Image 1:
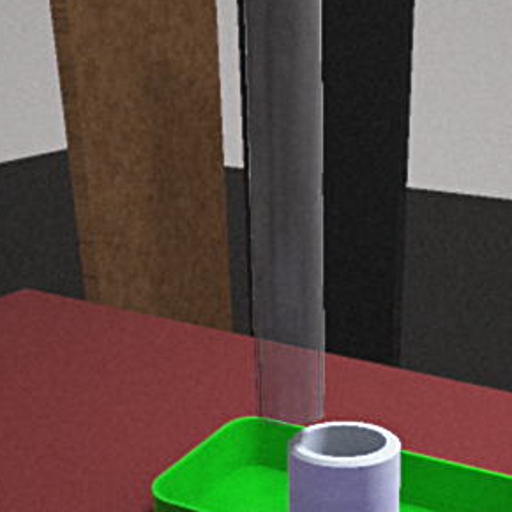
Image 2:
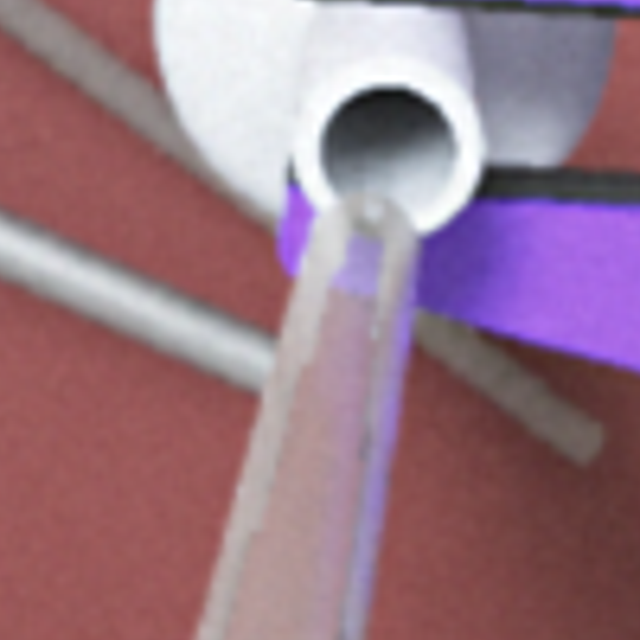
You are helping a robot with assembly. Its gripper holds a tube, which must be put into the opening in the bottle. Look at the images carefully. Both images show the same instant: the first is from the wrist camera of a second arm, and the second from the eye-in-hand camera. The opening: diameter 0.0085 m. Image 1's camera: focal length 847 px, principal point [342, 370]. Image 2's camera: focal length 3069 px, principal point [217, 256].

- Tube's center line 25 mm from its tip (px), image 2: [337, 375]
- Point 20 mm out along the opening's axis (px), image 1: [344, 236]
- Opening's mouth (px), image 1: [343, 440]
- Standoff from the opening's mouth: 2.2 mm
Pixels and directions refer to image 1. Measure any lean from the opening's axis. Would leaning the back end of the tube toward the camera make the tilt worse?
No
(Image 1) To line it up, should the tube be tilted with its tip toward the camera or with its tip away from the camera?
Tilt it 3° with its tip away from the camera.
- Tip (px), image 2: [364, 247]
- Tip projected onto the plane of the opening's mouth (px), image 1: [290, 436]
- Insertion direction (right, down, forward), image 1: [0.00, 0.95, 0.30]
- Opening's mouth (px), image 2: [388, 152]
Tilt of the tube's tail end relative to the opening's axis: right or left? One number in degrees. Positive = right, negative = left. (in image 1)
0
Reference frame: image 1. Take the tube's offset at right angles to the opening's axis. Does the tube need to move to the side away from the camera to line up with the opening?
No
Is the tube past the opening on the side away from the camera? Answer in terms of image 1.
Yes
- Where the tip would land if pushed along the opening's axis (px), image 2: [364, 237]
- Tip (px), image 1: [290, 414]
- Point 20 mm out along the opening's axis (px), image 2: [389, 240]
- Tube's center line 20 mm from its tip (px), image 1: [286, 208]
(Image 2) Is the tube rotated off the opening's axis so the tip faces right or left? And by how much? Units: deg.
3 degrees right
